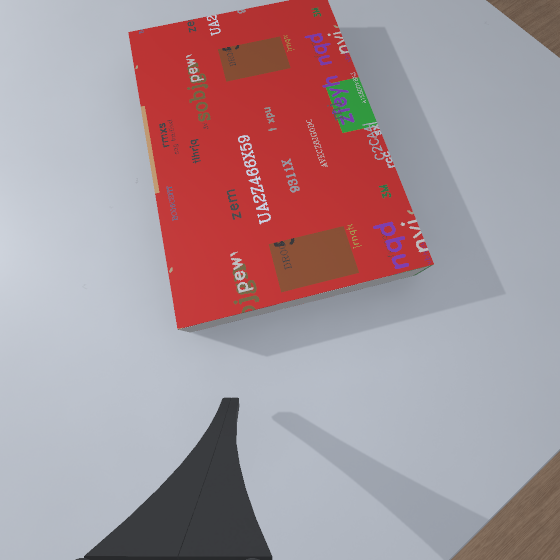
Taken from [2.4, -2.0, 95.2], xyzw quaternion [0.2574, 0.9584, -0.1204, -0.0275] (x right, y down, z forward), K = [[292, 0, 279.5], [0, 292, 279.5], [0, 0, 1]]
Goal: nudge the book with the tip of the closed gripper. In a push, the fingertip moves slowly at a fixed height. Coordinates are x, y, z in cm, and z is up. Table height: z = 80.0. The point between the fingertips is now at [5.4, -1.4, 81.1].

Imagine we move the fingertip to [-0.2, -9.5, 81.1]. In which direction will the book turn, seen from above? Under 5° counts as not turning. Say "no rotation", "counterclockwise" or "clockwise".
no rotation
